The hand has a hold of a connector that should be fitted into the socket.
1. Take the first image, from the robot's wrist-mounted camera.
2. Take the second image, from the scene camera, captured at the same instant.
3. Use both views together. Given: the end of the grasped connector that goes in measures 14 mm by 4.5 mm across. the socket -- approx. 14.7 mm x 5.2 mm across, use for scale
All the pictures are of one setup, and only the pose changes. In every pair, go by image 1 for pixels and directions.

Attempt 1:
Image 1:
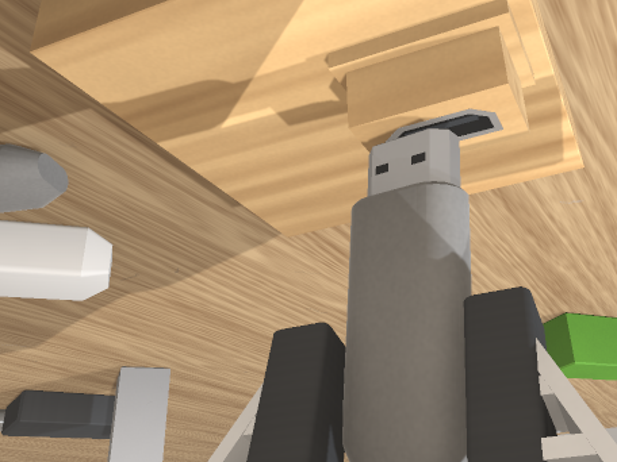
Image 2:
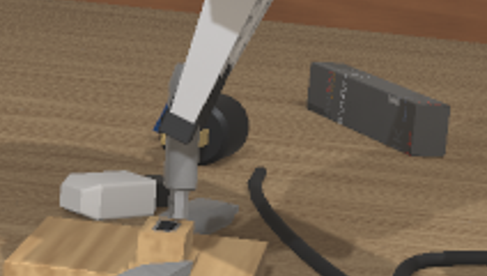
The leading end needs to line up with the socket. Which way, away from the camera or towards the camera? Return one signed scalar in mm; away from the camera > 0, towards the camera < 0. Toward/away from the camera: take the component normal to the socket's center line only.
+1.4

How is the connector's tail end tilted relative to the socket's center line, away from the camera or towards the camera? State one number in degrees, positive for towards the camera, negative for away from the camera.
-4

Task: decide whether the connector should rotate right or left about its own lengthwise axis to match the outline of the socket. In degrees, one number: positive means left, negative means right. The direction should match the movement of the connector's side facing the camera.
-14

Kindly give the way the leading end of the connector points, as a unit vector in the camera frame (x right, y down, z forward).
[0.01, -0.92, 0.39]

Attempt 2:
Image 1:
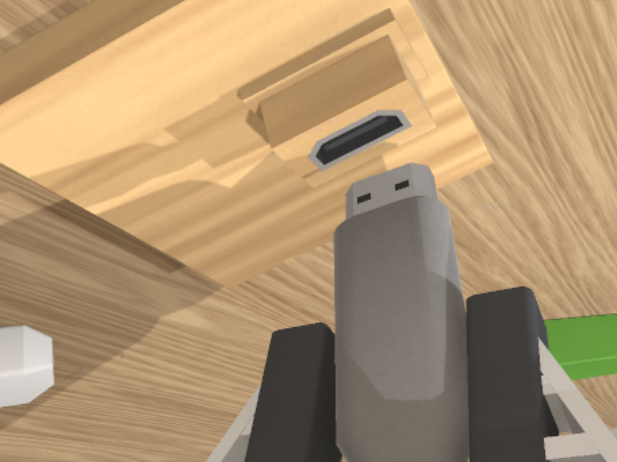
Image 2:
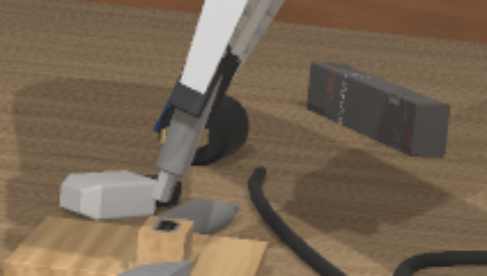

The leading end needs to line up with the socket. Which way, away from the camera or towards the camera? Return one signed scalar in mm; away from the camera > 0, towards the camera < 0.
-2.0

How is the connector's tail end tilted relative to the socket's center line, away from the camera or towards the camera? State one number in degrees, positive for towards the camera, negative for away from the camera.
+12

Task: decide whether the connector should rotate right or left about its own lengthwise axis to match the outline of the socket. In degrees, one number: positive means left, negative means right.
+1

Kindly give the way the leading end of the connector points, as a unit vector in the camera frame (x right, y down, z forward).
[-0.08, -0.73, 0.68]
